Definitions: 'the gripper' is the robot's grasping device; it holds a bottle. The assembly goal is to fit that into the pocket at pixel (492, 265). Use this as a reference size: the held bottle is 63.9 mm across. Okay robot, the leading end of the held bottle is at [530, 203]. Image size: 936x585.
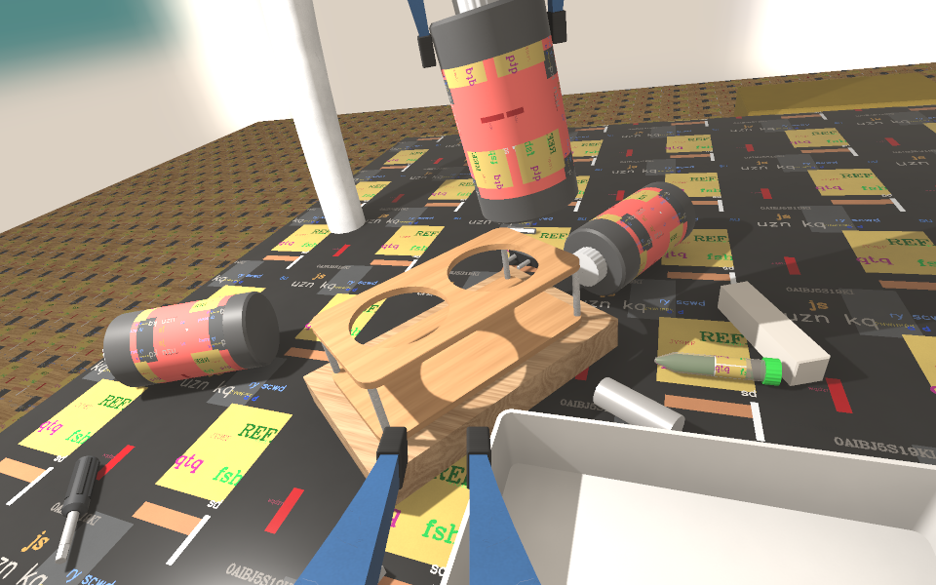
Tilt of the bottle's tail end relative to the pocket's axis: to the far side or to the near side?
far side

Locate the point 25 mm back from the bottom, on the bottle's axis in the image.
[521, 166]

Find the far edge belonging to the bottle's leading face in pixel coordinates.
[526, 188]

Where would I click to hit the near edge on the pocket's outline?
[493, 291]

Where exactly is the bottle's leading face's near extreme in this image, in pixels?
[533, 220]

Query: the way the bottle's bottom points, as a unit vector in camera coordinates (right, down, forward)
[0.28, 0.83, 0.48]

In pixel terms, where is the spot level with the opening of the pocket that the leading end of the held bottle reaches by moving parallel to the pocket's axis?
[535, 260]

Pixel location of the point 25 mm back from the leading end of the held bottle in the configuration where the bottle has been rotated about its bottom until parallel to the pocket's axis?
[526, 166]
